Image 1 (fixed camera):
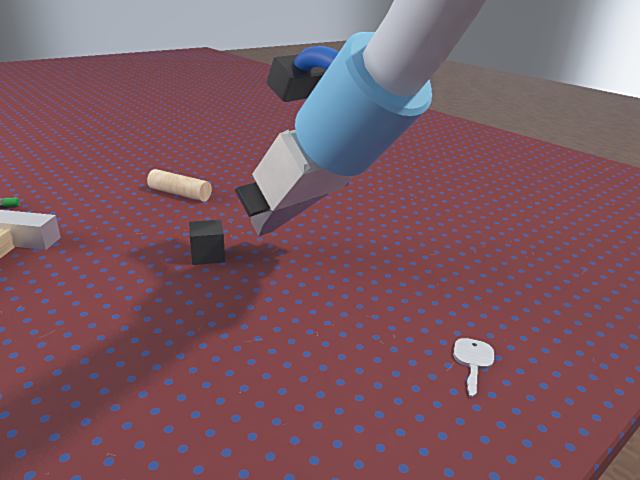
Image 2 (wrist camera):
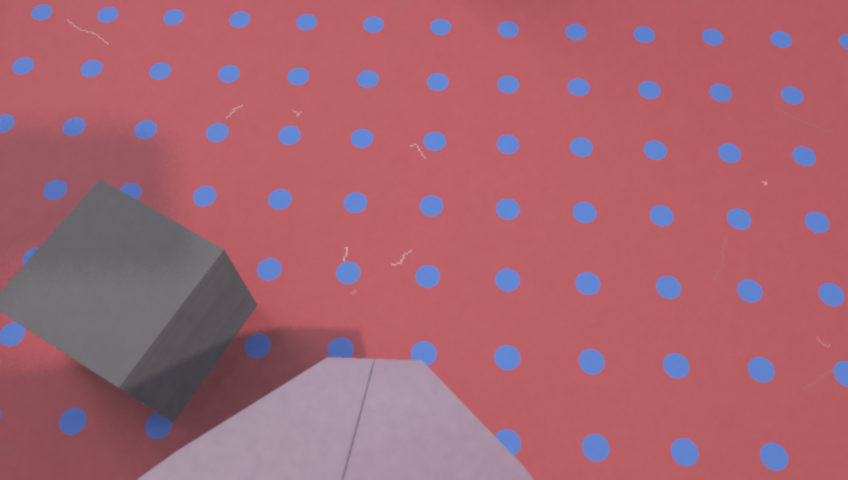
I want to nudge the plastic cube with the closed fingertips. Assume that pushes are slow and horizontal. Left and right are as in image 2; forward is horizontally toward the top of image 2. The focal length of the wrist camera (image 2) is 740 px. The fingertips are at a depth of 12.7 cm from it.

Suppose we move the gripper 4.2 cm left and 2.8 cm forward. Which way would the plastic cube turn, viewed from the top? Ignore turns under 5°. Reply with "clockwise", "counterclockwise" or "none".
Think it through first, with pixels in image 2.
The push goes from [374, 396] to [153, 249].
In image 2, it goes mostly left.
The center of mass is at [137, 304]. Projected to the push's height, it's at [124, 291].
The push's line passes above the center of mass.
Pushing left, above the center of mass, turns it counterclockwise.
Answer: counterclockwise

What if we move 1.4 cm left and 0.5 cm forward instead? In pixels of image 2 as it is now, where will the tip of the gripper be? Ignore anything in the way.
[297, 368]

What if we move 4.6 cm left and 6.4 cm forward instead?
[164, 93]

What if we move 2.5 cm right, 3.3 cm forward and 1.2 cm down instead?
[506, 249]

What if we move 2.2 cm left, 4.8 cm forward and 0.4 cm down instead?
[273, 167]

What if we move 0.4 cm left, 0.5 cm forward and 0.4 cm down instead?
[356, 375]

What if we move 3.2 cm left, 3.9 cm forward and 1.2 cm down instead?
[231, 226]

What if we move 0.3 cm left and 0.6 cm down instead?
[359, 404]

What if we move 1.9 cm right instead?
[484, 399]
